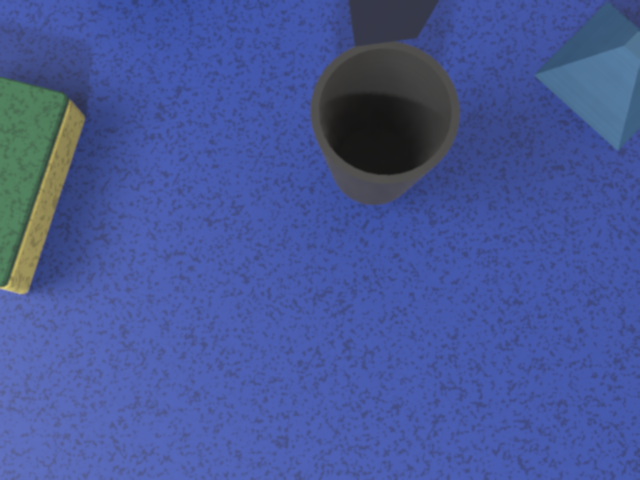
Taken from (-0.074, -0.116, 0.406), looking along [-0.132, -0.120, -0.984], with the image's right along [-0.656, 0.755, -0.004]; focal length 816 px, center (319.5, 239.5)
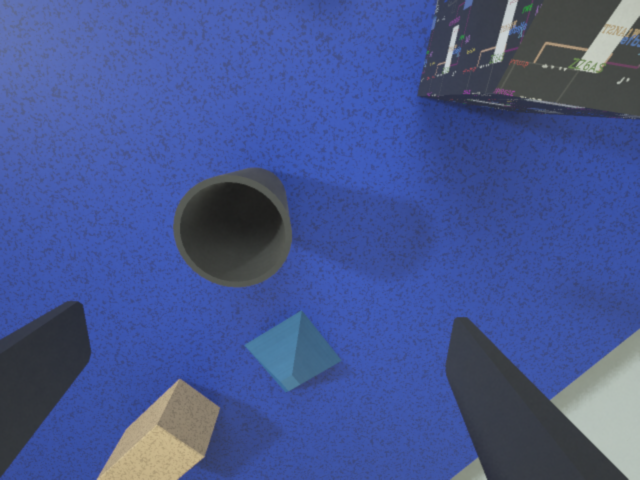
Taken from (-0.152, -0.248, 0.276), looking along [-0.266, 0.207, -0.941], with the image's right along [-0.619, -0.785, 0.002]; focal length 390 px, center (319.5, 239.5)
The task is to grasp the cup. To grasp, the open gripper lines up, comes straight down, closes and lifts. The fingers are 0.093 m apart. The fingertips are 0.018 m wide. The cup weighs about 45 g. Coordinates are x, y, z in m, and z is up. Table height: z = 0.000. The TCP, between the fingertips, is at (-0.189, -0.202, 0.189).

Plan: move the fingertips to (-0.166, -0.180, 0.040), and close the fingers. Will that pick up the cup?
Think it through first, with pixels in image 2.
Open fingertips: (170, 187) and (322, 194)
Their height above the table: 0.040 m
Way in: clear.
The fingers overlap it by 0.041 m from their tips.
Width at the pads: 0.061 m
Once gripped, the pads press on it head-on.
Weight: about 45 g
Center of mass: (246, 212), 0.015 m horizontally from the middle of where it's gripped
The pads can hold that.
Answer: Yes.

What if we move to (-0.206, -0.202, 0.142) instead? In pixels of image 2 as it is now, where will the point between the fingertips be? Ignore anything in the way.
(312, 294)

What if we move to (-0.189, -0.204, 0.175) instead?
(279, 305)

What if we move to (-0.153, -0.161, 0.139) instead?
(139, 253)

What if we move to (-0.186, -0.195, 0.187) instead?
(239, 337)
